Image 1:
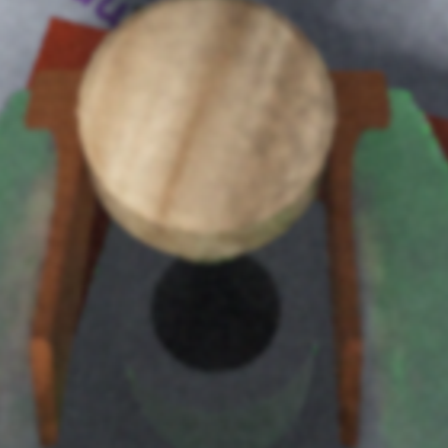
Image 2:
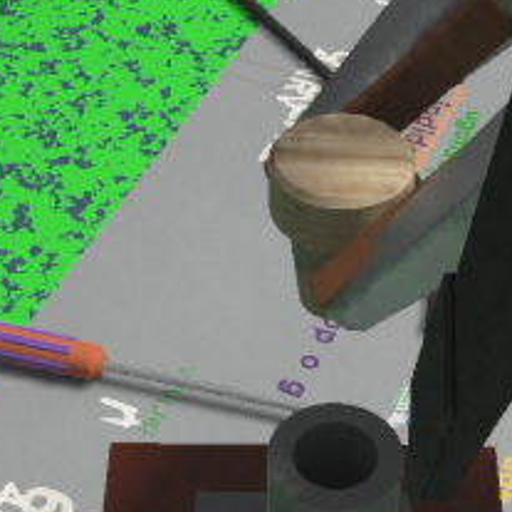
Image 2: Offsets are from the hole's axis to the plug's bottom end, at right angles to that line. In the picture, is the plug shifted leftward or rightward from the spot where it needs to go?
It's shifted leftward.
